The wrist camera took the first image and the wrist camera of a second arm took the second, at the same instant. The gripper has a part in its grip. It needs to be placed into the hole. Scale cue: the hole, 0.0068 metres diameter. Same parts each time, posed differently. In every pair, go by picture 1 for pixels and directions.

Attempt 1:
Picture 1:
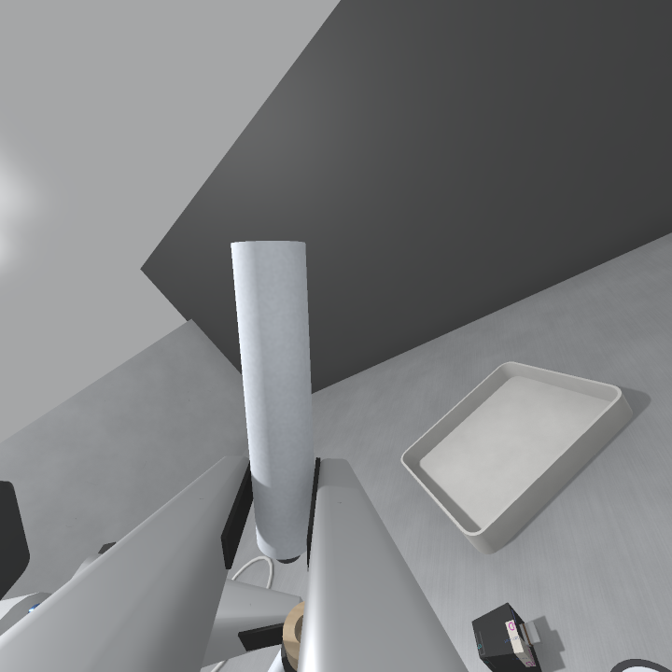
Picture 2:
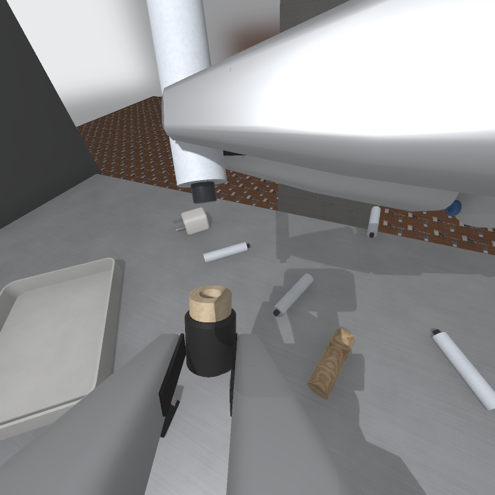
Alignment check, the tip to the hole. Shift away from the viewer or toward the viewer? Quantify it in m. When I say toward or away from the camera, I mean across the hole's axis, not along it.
0.0012 m toward
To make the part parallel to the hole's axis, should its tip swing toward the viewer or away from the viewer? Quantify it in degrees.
7° away
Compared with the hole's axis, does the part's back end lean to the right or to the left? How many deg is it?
7° right
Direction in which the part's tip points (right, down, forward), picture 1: [0.02, 0.98, 0.22]

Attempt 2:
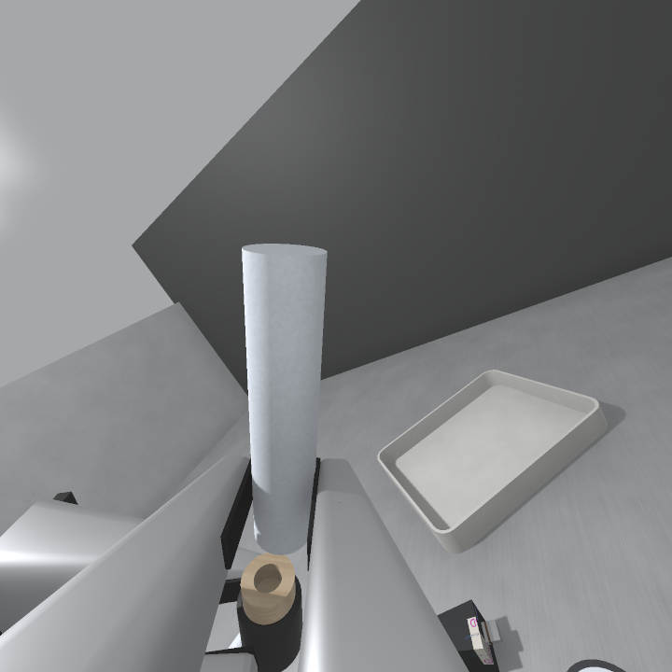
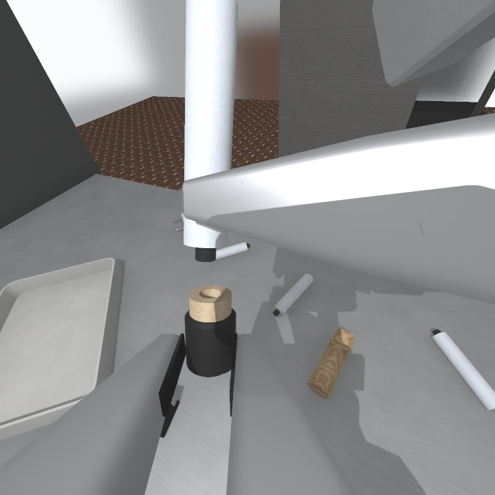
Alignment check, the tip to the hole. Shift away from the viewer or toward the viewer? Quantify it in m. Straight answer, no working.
0.0012 m toward
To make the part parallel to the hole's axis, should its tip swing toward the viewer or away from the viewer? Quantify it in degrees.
2° toward
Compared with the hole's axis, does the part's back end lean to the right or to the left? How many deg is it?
2° right
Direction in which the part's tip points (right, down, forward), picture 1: [-0.06, 0.92, 0.38]

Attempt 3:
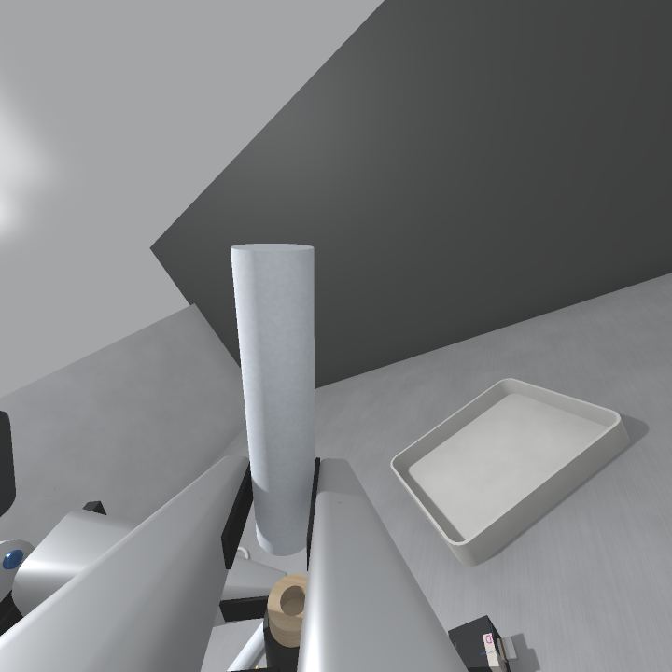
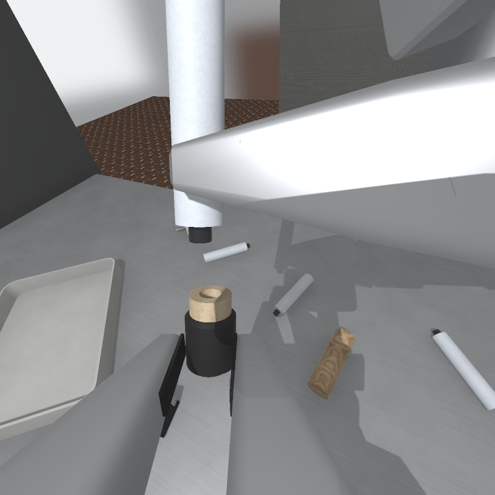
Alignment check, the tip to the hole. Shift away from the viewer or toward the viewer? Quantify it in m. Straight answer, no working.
0.0026 m toward
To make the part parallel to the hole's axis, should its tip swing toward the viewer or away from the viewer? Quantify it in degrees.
0°
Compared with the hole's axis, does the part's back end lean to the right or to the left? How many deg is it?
0°
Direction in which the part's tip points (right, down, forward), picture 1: [-0.02, 0.94, 0.35]
